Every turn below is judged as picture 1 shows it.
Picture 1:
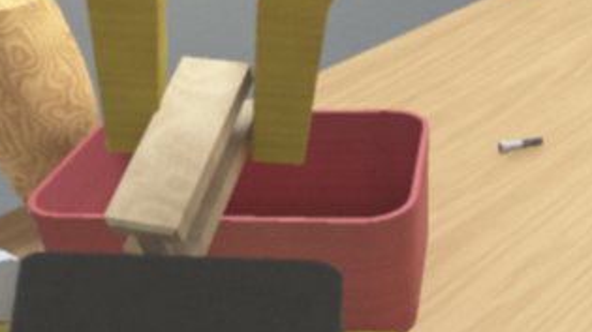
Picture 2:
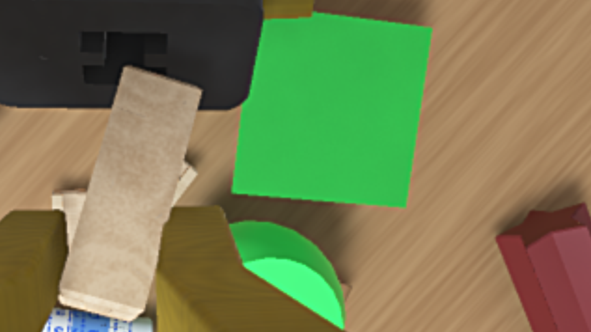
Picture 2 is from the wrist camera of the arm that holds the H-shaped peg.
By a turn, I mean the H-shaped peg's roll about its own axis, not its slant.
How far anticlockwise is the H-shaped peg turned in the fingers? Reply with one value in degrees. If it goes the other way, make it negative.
12
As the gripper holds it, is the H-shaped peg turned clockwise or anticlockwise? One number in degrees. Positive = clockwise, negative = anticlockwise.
-12
